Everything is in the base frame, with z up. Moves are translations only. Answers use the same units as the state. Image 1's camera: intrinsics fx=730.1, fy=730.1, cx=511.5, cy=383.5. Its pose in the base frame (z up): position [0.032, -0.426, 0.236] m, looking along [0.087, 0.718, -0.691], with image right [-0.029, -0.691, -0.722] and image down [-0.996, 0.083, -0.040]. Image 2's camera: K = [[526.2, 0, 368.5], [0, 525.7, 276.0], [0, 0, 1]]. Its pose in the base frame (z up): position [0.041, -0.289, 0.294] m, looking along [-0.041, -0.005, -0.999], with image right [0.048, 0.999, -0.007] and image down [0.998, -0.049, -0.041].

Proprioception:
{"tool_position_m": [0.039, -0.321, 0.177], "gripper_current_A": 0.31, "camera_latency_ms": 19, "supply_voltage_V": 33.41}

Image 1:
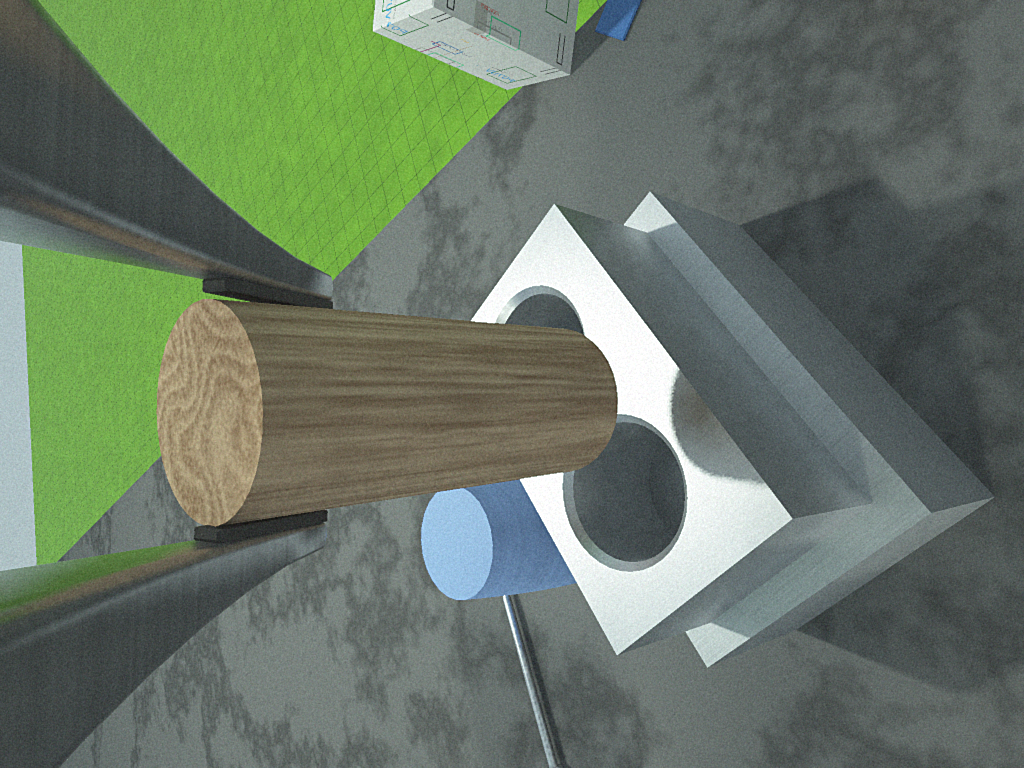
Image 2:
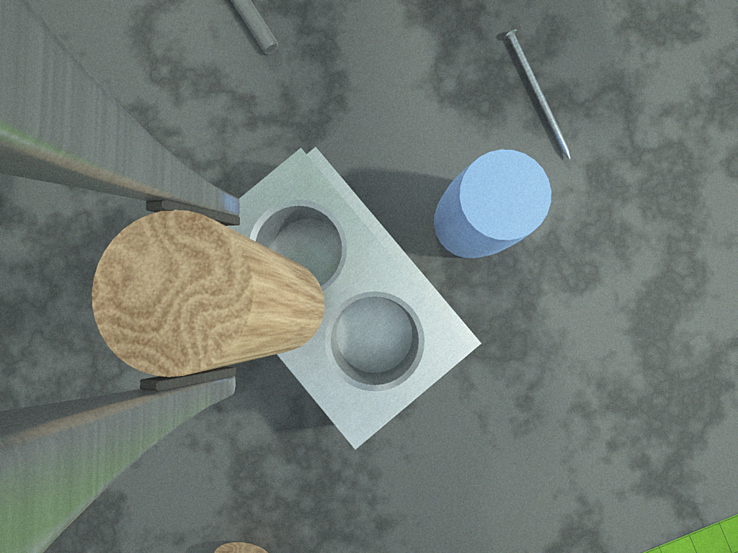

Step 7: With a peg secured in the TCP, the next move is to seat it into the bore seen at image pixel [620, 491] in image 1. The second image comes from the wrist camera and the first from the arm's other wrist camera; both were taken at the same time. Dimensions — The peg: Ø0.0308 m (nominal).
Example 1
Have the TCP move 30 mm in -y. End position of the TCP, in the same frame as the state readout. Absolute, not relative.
[0.039, -0.351, 0.177]

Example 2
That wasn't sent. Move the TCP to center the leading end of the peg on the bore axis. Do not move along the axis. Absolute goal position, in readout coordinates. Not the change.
[0.018, -0.317, 0.177]
